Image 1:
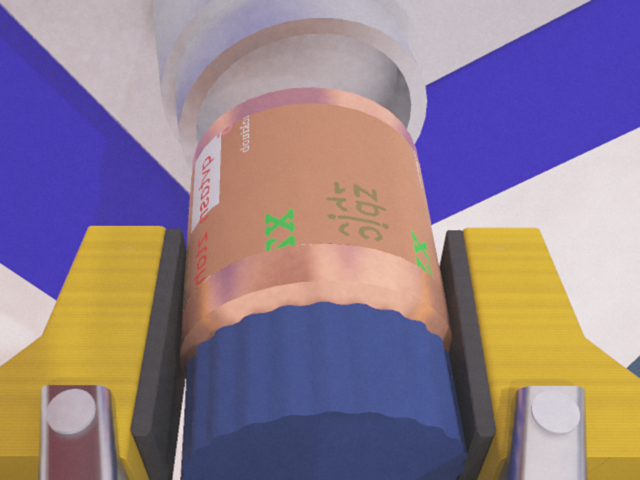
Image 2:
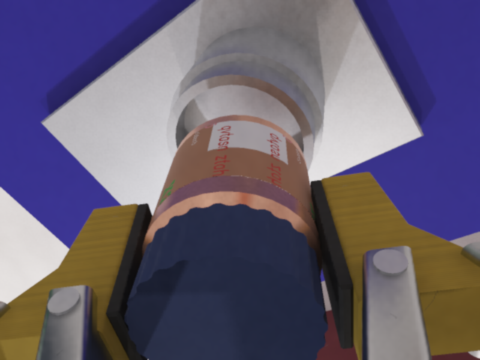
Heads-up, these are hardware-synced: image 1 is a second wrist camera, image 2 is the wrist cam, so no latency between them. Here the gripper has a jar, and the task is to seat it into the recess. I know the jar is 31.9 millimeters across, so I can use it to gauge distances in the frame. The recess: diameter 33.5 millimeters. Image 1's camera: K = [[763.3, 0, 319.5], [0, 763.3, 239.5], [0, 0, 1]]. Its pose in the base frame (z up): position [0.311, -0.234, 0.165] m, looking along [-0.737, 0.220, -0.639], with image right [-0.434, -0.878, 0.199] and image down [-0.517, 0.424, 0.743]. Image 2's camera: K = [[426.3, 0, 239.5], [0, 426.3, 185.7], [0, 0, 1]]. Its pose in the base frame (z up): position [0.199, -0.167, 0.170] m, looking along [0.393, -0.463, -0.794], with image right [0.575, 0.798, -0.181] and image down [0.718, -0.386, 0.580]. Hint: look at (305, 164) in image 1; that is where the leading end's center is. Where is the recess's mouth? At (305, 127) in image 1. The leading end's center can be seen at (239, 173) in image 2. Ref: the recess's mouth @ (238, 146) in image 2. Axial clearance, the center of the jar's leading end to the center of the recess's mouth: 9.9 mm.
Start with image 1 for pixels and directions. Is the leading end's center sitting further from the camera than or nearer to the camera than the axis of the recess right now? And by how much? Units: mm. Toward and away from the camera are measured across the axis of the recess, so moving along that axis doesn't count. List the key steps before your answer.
Image 1: leading end at (305, 164), recess at (305, 127)
Image 2: leading end at (239, 173), recess at (238, 146)
Let g be the gap along the axis, d the offset away from image 1's camera, and s the offset to the right in image 1
s ≈ -1.6 mm
In image 1 it looks 5.1 mm out along the axis: 0.67 g + 0.74 d + 0.01 s = 5.1
In image 2 it looks 5.8 mm out along the axis: 0.54 g - 0.67 d + 0.51 s = 5.8
Solving: g = 9.8 mm, d = -2.0 mm
Answer: 2.0 mm nearer

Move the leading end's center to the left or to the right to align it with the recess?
right

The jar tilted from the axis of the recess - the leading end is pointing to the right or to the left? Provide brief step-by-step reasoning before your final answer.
Leading end at (305, 164)
30 mm back along its center line: (316, 345)
If it were straight, that would be at (352, 337)
The difference has a component of 36.9 px to the left
At about 8.41 px/mm, that's 36.9 / 8.41 = 4.4 mm
Its back end leans asin(4.4 / 30) = 8° that way, so its leading end points to the right
Answer: right

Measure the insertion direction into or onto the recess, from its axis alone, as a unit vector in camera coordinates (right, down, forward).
[-0.20, -0.74, 0.64]

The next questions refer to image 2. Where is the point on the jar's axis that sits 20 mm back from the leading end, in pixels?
(235, 224)

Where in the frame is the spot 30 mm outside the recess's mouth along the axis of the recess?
(210, 222)

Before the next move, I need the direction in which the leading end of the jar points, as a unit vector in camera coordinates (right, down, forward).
[0.05, -0.54, 0.84]

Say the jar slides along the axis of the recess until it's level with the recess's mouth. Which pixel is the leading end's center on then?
(246, 152)

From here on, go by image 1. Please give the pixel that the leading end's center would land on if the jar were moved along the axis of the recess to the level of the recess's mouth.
(292, 120)
